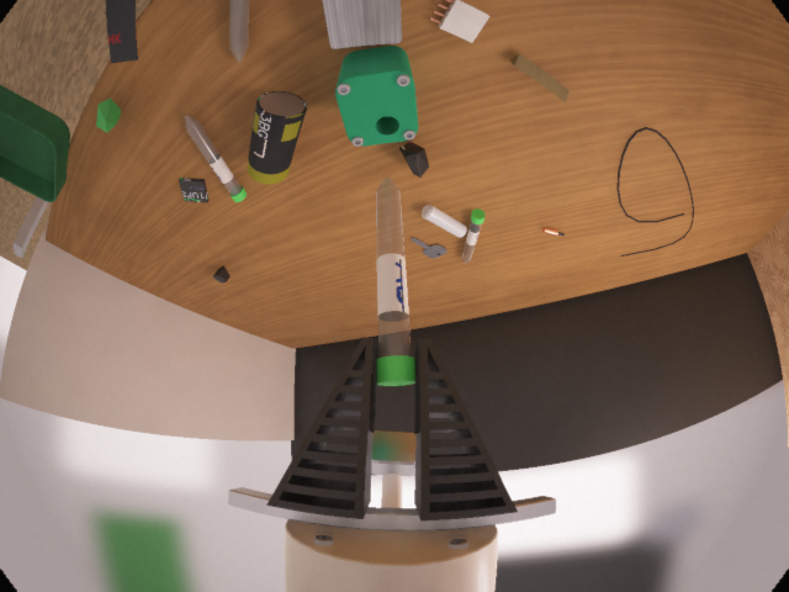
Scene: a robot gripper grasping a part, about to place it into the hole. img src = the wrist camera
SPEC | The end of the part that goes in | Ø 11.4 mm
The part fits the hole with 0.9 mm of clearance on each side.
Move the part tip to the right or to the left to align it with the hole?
Right
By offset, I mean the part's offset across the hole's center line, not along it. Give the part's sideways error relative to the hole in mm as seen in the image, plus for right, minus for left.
-1.4 mm
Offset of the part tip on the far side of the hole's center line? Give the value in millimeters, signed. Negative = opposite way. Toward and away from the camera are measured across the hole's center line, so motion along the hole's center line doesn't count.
7.6
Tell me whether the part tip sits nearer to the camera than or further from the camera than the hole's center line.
Further
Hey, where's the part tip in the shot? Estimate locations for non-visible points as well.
(387, 178)
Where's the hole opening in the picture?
(387, 125)
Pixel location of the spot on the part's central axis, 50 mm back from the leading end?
(391, 266)
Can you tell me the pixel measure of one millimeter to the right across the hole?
1.8
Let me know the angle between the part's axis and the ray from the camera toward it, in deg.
43.5 degrees
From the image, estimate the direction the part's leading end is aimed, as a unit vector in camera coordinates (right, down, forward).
[-0.04, -0.91, 0.41]
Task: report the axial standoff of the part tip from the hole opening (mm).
36.8 mm
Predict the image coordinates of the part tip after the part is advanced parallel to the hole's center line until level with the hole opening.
(385, 136)
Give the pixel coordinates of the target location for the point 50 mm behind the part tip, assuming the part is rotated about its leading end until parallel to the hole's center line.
(391, 266)
